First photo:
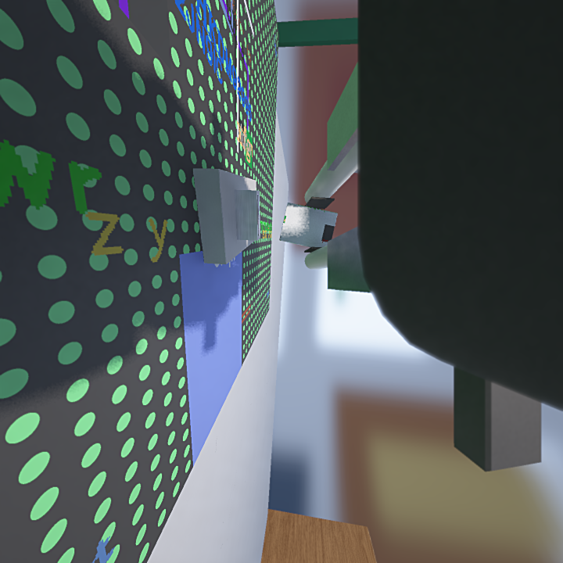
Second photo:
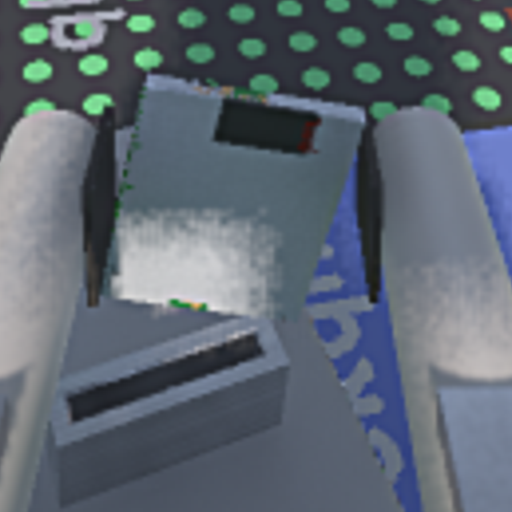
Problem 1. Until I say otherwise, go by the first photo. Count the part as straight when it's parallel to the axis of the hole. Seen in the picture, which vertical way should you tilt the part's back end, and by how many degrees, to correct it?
Up, 10°
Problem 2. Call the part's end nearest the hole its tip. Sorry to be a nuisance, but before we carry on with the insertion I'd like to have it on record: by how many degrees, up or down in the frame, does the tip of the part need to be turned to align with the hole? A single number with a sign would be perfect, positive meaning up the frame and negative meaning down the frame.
-10°
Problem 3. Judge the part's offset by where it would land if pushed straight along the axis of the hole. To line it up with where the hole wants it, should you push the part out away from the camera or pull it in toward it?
Push out
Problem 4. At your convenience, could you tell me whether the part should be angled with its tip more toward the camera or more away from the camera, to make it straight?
Away
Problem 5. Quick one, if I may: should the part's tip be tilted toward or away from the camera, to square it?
Away
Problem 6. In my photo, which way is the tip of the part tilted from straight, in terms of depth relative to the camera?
Toward the camera
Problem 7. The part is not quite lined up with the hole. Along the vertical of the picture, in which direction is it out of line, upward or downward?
Downward
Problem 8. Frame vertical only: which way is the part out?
Toward the bottom
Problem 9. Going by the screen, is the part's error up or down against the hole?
The error is down on the screen.
